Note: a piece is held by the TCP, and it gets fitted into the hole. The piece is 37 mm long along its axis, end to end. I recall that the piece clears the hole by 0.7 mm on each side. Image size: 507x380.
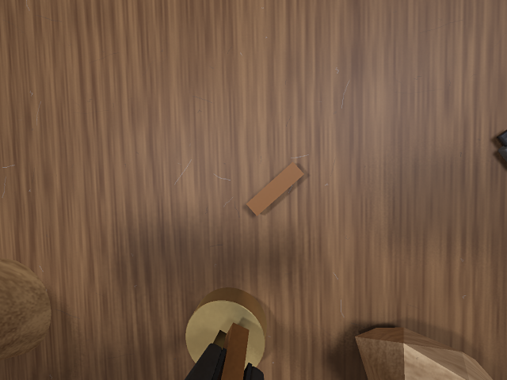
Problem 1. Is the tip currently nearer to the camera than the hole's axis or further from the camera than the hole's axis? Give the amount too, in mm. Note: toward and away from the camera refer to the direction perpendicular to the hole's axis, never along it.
14.2 mm nearer
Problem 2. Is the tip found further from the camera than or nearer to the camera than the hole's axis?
nearer
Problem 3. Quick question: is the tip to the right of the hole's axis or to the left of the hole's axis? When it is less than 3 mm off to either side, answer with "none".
right
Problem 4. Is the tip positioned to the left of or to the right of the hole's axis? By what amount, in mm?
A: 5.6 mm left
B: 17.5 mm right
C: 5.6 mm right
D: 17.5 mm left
C
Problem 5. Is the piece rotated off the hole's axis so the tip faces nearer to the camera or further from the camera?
nearer
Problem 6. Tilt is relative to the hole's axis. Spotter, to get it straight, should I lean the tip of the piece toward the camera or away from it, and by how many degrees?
Away from the camera, 10°
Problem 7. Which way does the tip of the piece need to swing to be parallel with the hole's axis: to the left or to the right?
right
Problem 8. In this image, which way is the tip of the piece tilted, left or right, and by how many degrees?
Left, 5 degrees
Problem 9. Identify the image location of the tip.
(237, 332)
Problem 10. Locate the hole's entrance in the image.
(224, 342)
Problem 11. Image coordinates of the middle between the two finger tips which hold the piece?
(234, 362)
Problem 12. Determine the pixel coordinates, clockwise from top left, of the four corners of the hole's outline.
(219, 329), (236, 339), (228, 354), (211, 345)
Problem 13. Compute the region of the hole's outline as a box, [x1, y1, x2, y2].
[211, 329, 236, 354]
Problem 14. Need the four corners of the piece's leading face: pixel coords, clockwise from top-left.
(233, 322), (249, 329), (241, 342), (226, 335)
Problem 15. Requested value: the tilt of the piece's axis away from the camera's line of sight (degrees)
46
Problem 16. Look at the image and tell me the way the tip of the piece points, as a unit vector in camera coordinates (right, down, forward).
[0.08, -0.24, 0.97]
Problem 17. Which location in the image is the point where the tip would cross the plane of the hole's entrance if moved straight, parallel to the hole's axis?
(239, 323)
